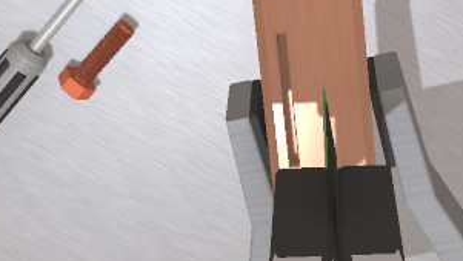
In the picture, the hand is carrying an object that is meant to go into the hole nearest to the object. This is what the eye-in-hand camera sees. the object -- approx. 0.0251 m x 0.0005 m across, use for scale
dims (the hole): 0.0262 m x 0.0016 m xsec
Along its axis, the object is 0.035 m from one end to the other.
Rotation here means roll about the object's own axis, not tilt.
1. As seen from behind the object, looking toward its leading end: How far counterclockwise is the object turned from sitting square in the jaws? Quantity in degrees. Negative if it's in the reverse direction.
0.0

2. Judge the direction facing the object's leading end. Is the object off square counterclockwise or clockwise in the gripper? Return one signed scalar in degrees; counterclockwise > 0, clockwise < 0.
0.0
